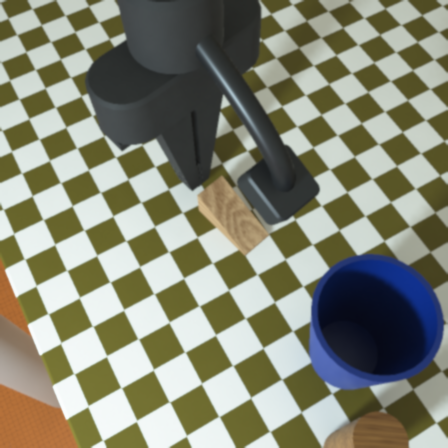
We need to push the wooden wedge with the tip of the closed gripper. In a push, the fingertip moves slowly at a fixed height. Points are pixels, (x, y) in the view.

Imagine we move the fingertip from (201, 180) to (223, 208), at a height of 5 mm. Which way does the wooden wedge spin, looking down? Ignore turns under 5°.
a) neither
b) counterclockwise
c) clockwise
a
